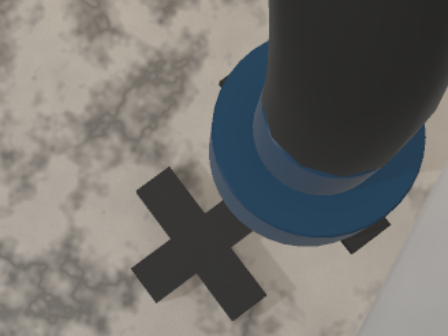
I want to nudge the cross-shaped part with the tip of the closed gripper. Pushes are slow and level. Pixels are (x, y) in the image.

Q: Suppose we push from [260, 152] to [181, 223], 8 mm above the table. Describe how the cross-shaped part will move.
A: It slides, and turns counterclockwise by about 15° (seen from above).
